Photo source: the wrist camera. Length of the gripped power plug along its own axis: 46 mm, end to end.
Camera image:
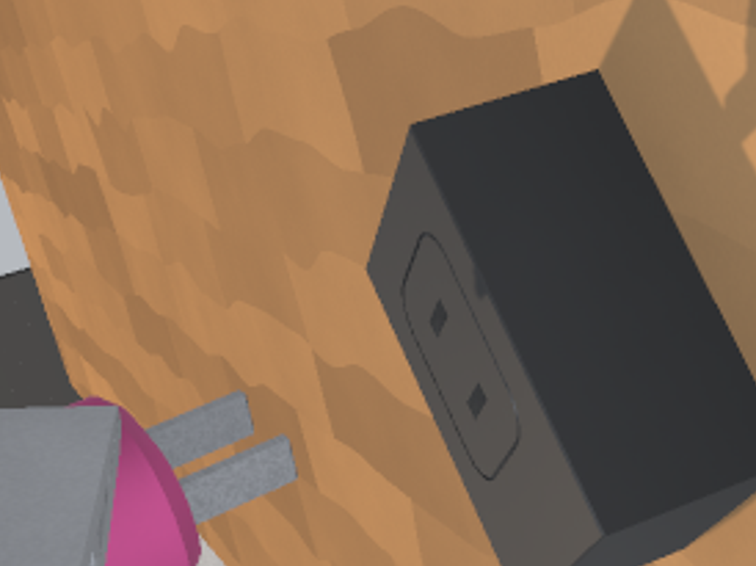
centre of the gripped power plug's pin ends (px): (270, 432)
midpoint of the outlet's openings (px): (457, 359)
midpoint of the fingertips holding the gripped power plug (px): (71, 508)
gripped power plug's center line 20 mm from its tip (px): (126, 495)
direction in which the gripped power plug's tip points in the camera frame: [0.85, -0.41, 0.34]
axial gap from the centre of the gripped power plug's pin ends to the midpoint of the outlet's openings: 27.6 mm
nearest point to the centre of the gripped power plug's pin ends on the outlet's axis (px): (266, 426)
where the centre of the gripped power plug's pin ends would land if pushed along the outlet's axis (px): (462, 365)
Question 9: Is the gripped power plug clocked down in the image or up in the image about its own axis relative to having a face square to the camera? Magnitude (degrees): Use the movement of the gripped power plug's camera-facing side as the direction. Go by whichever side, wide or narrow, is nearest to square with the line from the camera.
down, 35.8°
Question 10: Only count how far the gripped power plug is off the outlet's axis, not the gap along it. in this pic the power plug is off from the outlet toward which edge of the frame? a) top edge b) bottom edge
b
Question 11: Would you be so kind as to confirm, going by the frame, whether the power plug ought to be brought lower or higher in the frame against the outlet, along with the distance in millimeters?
Higher, 0.9 mm
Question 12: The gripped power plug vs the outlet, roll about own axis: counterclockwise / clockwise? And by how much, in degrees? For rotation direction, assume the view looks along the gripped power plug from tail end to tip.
counterclockwise, 37.9°
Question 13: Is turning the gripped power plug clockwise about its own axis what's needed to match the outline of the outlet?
yes
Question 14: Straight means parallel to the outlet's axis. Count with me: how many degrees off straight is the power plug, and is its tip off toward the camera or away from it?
3.8 degrees, away from the camera.
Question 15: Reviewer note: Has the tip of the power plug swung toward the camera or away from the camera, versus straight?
The tip has swung 3.8° away from the camera.
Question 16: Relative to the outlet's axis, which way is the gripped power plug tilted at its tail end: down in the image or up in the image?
down
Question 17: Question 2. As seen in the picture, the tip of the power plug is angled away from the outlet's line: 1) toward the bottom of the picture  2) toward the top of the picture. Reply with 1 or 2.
2
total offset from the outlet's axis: 1.4 mm
